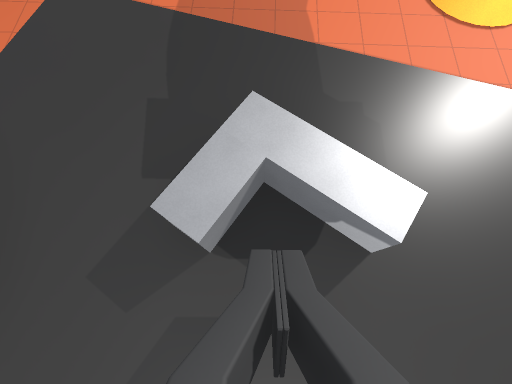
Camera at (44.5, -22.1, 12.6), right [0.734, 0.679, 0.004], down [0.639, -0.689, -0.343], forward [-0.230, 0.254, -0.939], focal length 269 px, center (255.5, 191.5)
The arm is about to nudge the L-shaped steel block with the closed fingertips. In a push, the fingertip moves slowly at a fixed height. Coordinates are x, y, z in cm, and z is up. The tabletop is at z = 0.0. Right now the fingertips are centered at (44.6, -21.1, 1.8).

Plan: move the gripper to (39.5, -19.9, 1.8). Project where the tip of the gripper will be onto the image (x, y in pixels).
(206, 168)

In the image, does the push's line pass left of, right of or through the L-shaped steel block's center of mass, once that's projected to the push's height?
Left of it

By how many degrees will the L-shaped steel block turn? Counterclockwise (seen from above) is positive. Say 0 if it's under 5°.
-36
